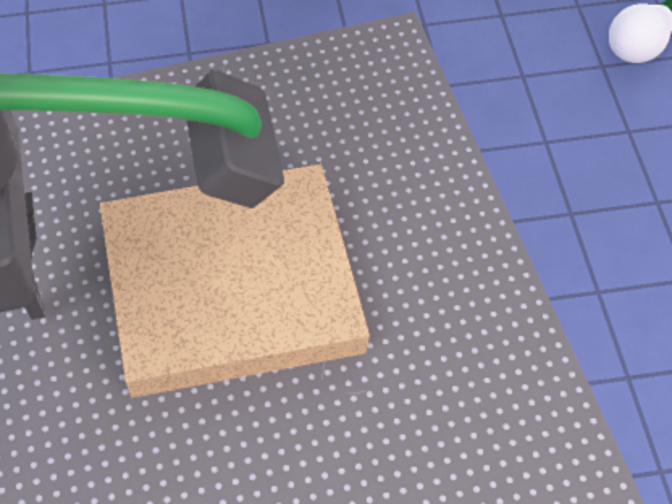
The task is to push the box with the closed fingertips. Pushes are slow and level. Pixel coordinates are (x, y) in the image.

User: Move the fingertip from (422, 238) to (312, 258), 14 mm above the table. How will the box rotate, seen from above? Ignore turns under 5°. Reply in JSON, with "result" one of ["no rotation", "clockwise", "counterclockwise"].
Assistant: {"result": "no rotation"}

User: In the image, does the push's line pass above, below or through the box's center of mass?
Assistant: Through it

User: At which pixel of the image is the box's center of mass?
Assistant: (230, 276)

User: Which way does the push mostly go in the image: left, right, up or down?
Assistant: left
